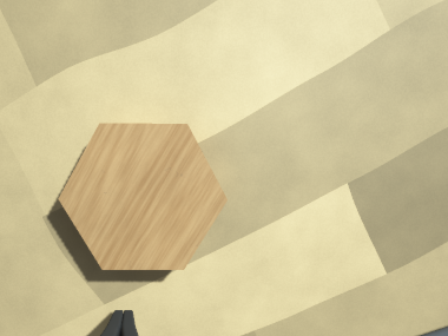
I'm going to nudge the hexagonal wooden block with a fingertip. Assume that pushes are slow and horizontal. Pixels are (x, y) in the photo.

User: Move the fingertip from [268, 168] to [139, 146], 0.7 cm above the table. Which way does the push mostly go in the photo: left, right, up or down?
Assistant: left

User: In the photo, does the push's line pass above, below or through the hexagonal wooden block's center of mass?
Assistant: Above it

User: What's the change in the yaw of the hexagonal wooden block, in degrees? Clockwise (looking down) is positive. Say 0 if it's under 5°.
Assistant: -34
